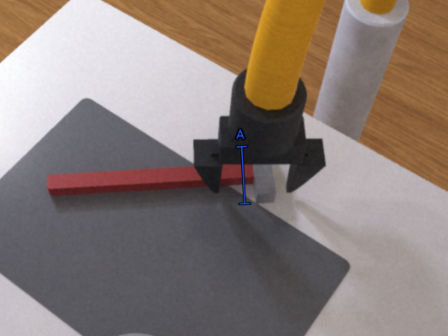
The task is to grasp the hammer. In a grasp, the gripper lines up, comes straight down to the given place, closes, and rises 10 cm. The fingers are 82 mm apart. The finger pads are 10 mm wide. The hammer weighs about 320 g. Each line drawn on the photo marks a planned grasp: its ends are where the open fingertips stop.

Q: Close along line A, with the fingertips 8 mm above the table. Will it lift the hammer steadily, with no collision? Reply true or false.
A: true
